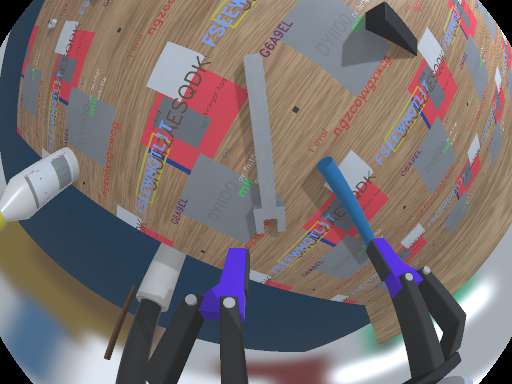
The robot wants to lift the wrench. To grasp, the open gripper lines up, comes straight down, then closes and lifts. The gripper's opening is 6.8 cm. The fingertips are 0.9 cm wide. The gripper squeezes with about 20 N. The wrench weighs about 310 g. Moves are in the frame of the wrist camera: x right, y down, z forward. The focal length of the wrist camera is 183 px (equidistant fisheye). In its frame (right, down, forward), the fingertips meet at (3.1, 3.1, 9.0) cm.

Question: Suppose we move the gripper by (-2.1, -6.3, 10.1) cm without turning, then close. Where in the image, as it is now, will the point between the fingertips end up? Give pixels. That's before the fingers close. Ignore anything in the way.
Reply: (265, 162)

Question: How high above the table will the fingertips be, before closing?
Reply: 0.5 cm

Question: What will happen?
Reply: It's held firmly, and lifts cleanly.

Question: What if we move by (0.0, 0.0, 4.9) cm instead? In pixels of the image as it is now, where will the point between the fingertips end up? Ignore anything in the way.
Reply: (295, 232)

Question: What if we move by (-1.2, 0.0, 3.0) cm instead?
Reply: (283, 238)

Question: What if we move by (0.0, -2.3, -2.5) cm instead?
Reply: (336, 212)

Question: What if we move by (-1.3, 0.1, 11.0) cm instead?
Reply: (272, 221)
